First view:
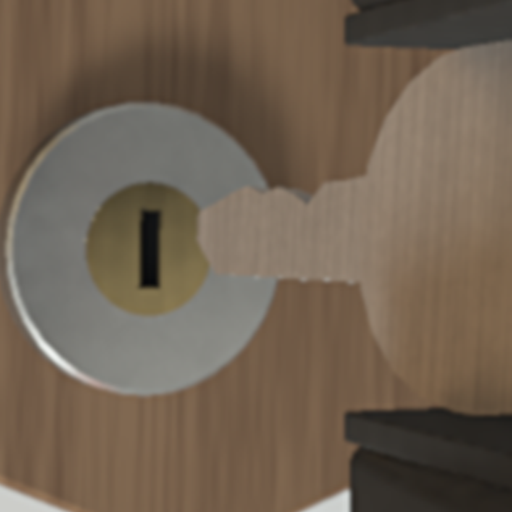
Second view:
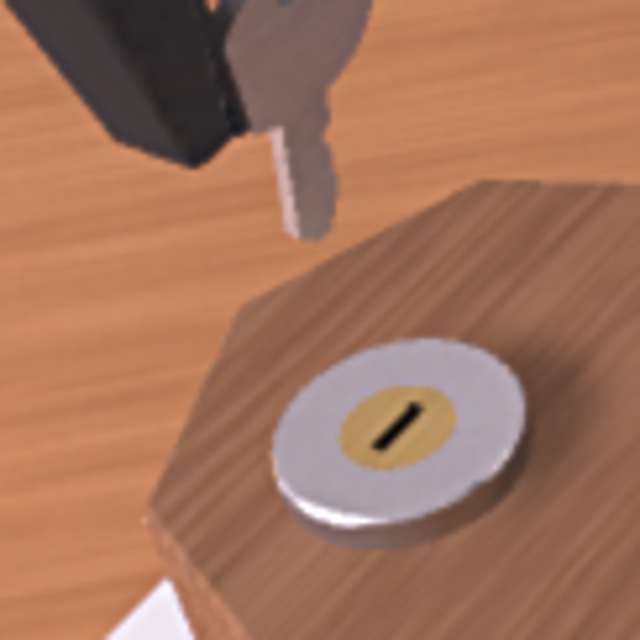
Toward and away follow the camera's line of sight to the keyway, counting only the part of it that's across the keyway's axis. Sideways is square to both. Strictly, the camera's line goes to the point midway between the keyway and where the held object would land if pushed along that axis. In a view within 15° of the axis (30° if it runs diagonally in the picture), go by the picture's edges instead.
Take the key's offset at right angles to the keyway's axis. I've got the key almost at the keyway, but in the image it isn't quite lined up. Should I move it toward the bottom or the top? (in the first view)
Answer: bottom

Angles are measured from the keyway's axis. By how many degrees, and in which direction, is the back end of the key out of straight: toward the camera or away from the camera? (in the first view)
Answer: 11°, away from the camera

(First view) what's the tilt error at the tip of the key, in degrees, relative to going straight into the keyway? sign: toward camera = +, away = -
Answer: +11°

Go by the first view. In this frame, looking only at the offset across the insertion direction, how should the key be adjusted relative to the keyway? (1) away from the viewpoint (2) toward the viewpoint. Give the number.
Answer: 1

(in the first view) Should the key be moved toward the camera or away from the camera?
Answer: away from the camera

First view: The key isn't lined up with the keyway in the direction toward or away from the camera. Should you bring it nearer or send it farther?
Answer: Farther

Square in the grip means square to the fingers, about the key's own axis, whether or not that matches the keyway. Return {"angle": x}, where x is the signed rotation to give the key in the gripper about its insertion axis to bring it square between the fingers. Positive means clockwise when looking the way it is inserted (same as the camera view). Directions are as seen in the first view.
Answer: {"angle": -4}

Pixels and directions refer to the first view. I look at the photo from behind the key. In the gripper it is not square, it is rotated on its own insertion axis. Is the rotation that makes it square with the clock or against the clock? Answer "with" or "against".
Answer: against

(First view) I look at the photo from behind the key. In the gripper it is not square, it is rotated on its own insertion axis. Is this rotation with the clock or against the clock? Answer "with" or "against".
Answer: with
